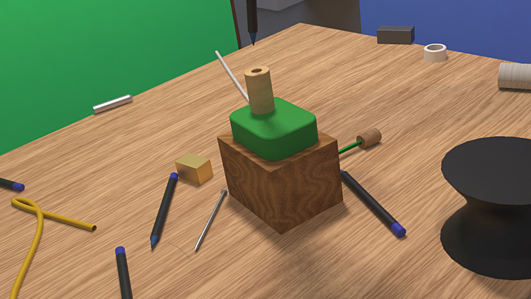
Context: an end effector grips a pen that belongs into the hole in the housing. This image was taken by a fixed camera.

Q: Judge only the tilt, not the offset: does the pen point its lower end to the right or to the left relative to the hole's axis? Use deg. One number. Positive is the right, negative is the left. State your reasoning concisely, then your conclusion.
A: Lower end at x=253, y=45
30 mm back along its center line: x=251, y=8
If it were straight, that would be at x=247, y=8
The difference has a component of 4.3 px to the right
At about 1.31 px/mm, that's 4.3 / 1.31 = 3.3 mm
Its back end leans asin(3.3 / 30) = 6° that way, so its lower end points to the left
=> -6
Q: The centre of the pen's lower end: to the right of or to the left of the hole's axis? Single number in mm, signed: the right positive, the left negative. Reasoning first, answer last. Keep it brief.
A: Lower end at x=253, y=45, hole at x=256, y=70
Gap along the axis ≈ 20.9 mm
Pushed straight in, it lands at x=257, y=70
Its miss has a component of 1.1 px to the right
Scale that way ≈ 1.24 px/mm
Offset = 1.1 / 1.24 = 0.9 mm
=> 0.9
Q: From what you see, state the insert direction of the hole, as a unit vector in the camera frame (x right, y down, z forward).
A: [0.15, 0.86, 0.49]
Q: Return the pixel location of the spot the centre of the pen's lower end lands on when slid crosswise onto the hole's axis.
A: x=252, y=45
